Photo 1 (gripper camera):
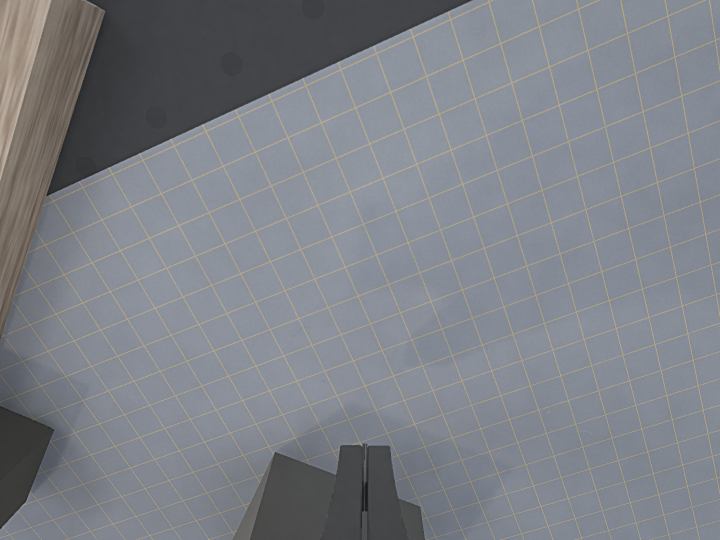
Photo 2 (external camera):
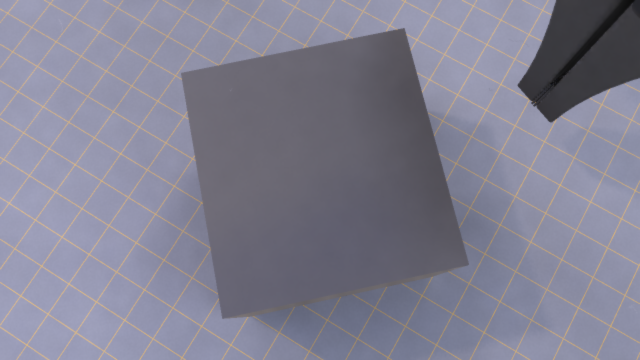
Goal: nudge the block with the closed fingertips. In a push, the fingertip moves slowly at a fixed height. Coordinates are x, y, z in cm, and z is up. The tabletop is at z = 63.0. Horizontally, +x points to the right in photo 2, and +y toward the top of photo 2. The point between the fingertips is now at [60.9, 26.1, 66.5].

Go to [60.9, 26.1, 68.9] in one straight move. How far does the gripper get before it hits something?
All the way
